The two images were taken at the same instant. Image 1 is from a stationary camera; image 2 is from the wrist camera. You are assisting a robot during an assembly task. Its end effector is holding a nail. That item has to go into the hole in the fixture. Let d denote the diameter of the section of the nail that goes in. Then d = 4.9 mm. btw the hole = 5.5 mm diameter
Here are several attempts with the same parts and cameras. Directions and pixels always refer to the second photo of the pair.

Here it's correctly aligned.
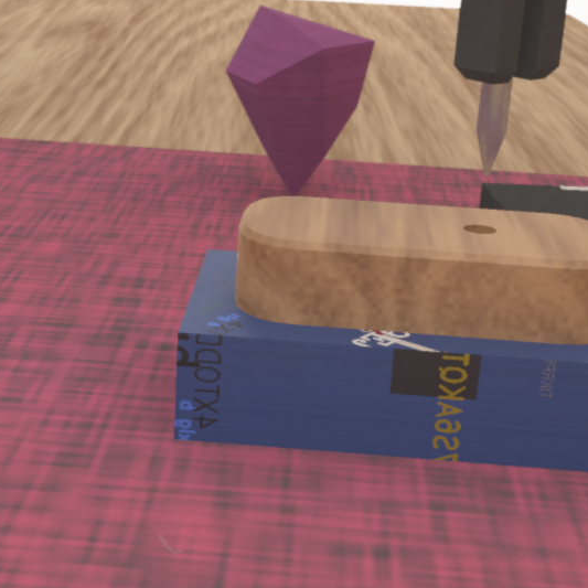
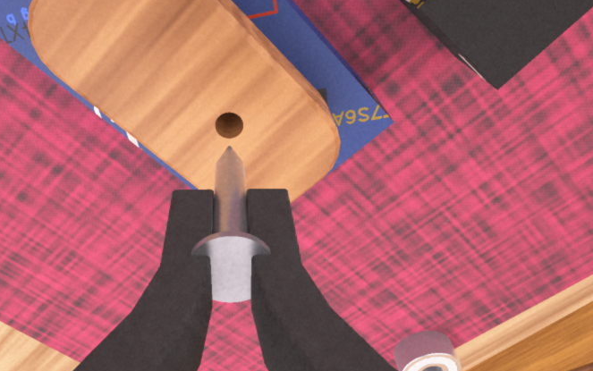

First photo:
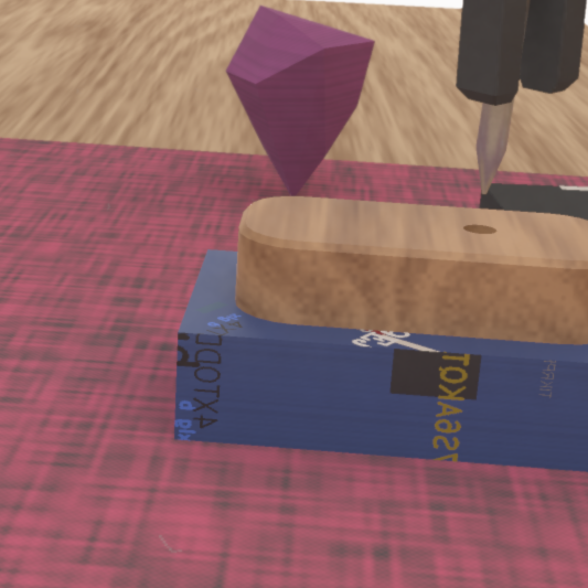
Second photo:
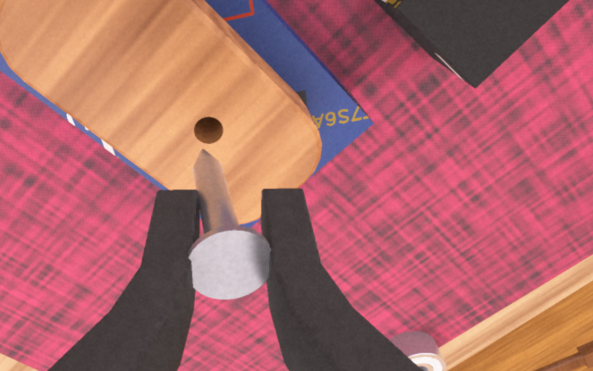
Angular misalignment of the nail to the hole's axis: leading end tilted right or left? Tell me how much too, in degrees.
Left, 5°
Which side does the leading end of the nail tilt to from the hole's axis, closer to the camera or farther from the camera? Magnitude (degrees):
Farther, 1°
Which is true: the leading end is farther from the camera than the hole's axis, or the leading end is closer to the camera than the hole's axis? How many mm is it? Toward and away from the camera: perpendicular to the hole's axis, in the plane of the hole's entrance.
Farther, 0.9 mm
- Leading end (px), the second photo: (202, 150)
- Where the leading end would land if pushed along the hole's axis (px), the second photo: (202, 135)
